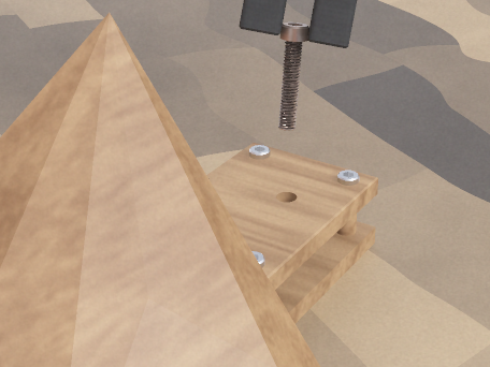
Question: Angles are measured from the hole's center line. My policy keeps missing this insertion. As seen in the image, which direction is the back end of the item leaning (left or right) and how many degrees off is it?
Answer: Right, 4 degrees

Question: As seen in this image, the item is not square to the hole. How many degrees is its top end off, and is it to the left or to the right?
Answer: 4 degrees, to the right

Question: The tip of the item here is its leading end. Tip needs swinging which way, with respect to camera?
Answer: Away from the camera.

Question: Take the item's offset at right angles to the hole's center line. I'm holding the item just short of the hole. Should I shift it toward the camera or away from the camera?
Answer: I should shift it away from the camera.

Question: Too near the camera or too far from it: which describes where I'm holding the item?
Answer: Too near the camera.

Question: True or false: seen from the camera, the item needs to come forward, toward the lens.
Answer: False
